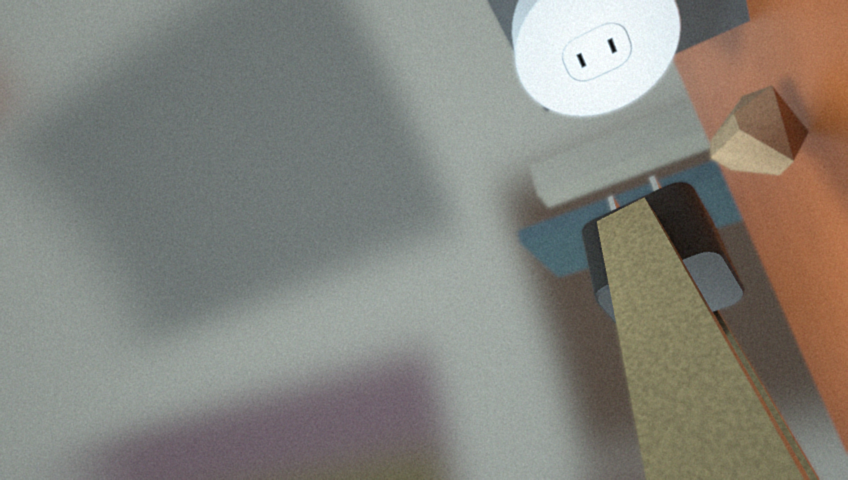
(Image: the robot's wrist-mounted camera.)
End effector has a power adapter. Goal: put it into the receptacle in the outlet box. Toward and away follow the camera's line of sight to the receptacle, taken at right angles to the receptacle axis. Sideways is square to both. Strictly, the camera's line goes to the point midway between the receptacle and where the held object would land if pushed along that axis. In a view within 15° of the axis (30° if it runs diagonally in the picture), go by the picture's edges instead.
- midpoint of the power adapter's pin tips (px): (634, 192)
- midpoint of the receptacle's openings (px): (596, 53)
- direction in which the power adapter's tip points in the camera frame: [0.06, -0.70, 0.71]
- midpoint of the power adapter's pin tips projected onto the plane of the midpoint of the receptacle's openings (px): (589, 49)
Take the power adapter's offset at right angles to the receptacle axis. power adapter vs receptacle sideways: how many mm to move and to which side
2.2 mm, right
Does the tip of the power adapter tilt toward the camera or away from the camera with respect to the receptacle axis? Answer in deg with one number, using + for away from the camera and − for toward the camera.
+2.1
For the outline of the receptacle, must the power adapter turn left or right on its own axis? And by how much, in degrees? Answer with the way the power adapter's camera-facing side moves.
7.3° right
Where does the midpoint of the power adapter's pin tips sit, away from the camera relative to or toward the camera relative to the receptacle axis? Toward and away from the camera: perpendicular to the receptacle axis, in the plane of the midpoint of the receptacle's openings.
toward
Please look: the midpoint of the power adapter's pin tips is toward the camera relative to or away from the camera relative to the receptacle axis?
toward
